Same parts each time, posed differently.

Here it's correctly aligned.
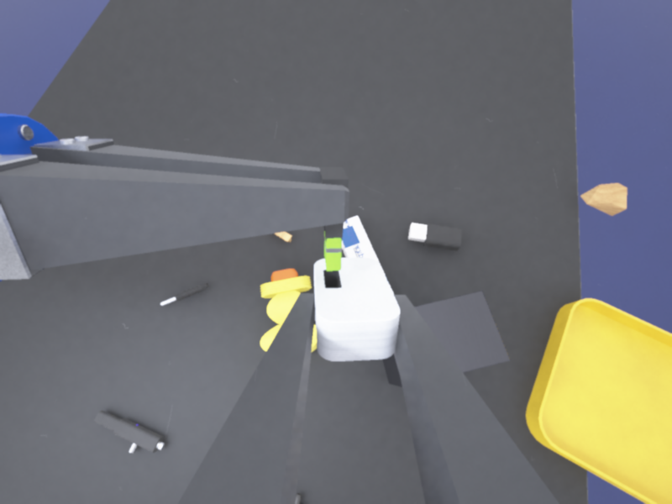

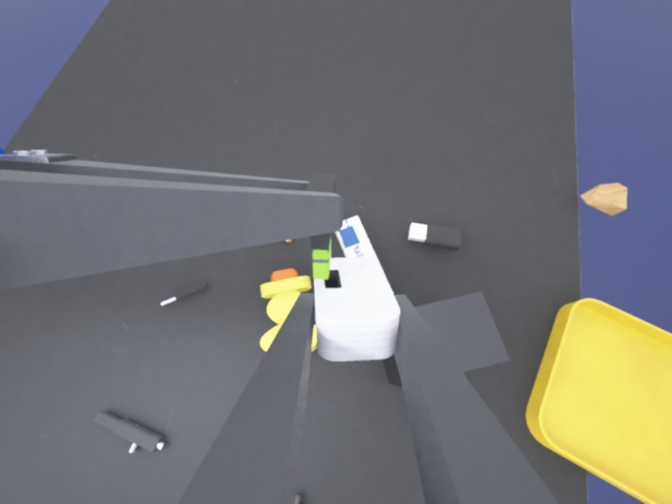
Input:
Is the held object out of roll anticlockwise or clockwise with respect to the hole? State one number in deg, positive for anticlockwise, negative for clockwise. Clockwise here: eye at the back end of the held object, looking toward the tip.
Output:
-8
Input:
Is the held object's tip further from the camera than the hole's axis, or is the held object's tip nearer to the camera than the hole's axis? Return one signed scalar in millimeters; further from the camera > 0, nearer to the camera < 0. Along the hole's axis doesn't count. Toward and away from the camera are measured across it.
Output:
-0.7
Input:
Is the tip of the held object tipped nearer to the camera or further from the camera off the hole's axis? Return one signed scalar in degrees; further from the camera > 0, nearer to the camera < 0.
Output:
8
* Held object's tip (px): (322,268)

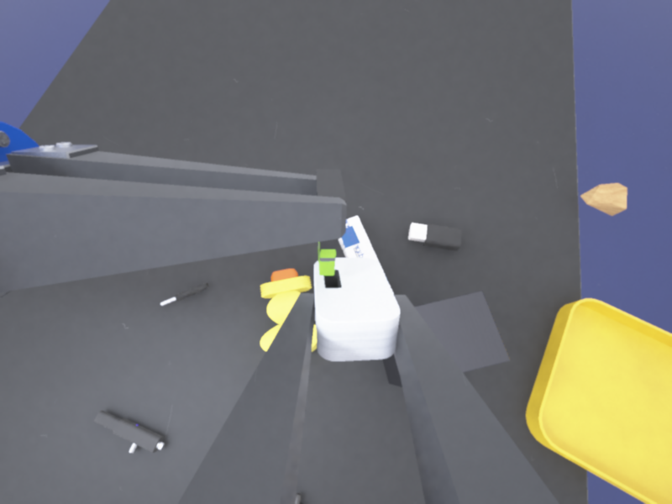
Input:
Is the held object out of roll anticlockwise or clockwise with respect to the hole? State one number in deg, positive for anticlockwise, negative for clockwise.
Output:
0
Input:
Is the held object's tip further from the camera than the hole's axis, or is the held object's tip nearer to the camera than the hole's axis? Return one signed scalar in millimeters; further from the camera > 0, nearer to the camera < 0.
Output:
-0.4
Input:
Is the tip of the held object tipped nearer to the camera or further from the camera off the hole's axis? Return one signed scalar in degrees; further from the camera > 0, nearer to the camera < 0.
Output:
16
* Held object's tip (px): (325,263)

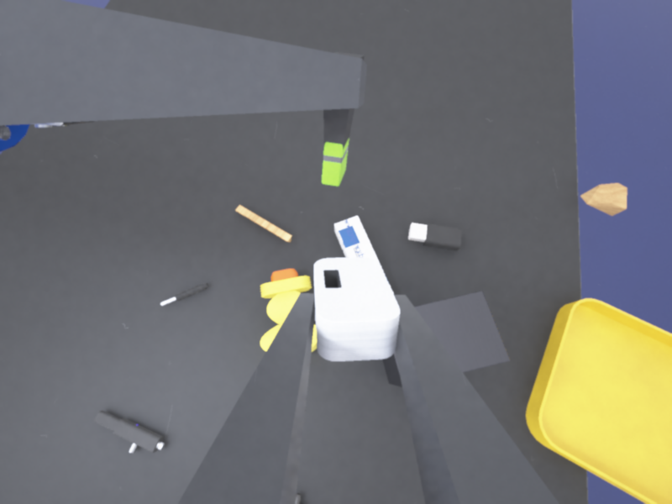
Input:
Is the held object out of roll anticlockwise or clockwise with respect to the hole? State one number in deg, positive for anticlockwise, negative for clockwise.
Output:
-14
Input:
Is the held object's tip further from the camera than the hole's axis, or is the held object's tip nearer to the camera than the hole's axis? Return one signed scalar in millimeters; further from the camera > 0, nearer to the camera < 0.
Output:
-5.0
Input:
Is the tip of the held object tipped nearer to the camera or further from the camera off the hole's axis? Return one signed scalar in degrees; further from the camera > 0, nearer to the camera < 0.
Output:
10
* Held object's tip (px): (334,177)

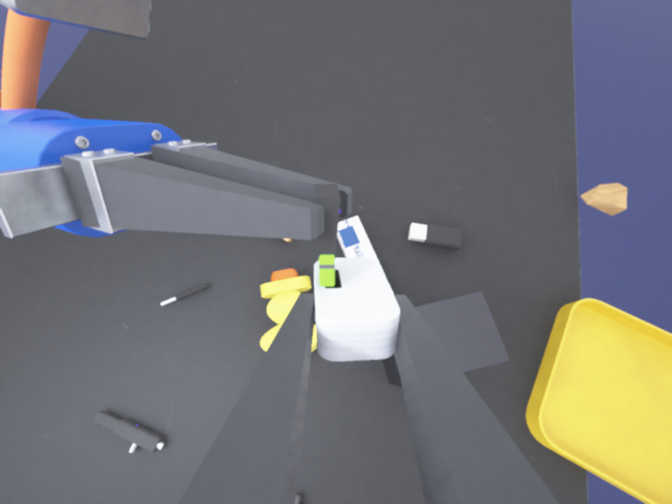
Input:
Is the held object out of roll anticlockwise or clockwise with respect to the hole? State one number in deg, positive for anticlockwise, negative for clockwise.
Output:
-1
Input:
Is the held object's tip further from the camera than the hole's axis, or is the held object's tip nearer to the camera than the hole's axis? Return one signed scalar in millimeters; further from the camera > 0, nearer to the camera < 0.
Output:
-1.6
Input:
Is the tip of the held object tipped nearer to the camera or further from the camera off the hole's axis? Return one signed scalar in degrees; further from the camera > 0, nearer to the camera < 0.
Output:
-1
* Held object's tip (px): (326,277)

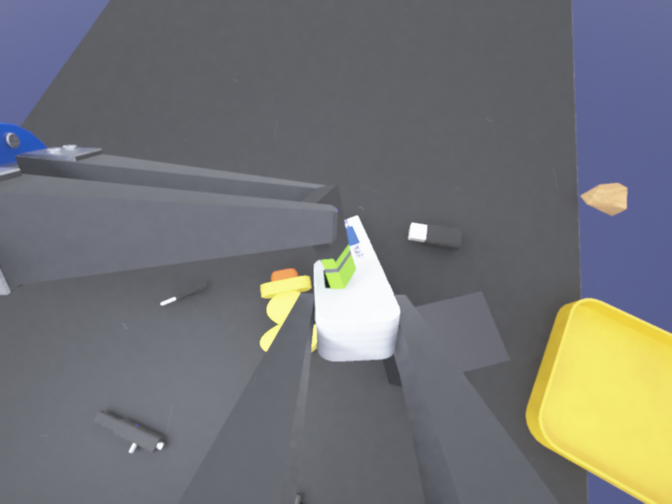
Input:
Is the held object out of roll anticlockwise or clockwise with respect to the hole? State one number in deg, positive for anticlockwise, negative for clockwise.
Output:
-28
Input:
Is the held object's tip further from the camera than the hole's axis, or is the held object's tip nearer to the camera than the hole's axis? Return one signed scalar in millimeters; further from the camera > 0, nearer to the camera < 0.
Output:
-3.1
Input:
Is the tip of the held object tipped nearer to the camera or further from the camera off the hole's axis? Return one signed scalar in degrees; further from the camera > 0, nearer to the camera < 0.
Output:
0
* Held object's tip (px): (344,279)

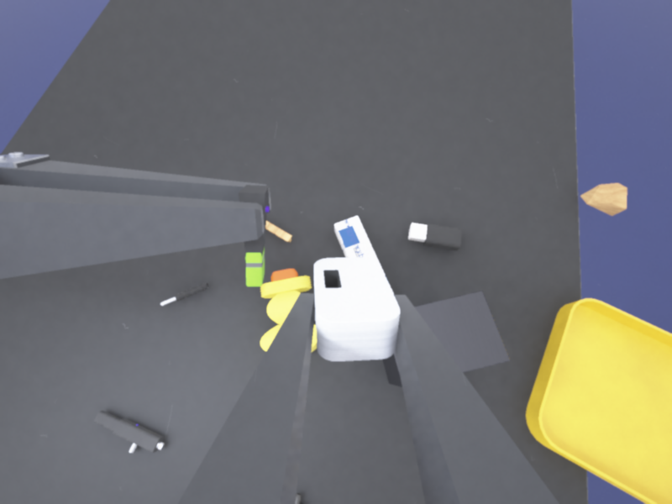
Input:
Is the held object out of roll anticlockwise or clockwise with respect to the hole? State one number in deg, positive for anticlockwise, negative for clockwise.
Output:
3
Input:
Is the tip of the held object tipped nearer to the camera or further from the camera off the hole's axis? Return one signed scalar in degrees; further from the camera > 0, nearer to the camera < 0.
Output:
-7
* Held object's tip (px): (256,279)

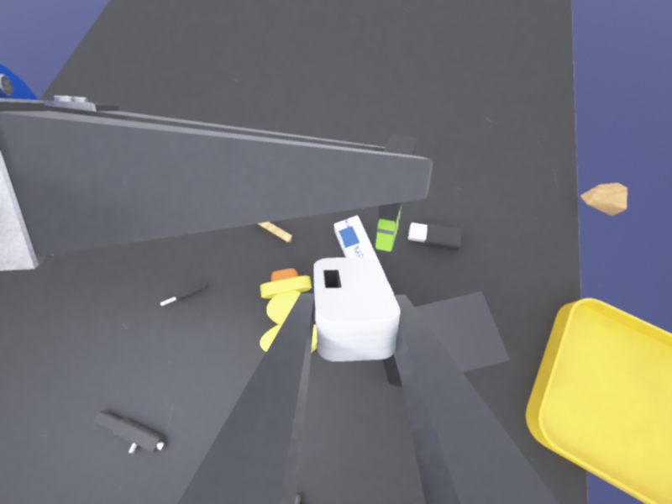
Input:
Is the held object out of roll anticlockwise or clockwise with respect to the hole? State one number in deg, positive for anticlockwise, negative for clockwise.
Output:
-22
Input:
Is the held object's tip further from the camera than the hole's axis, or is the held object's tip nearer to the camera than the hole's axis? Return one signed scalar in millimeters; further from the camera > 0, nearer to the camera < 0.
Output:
-0.3
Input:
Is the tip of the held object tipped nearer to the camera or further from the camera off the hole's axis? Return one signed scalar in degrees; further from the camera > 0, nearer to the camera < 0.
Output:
16
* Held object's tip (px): (386,238)
